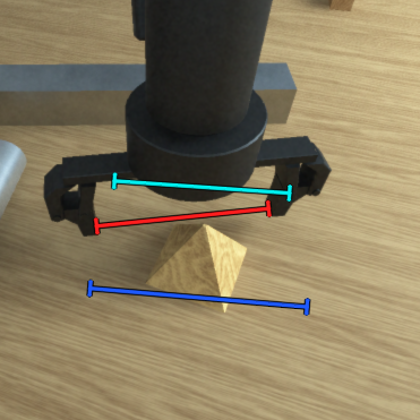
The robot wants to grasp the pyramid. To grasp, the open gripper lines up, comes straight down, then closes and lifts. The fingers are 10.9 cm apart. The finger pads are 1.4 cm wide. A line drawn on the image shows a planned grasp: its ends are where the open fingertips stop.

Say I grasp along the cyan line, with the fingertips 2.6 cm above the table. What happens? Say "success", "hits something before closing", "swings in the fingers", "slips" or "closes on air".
closes on air
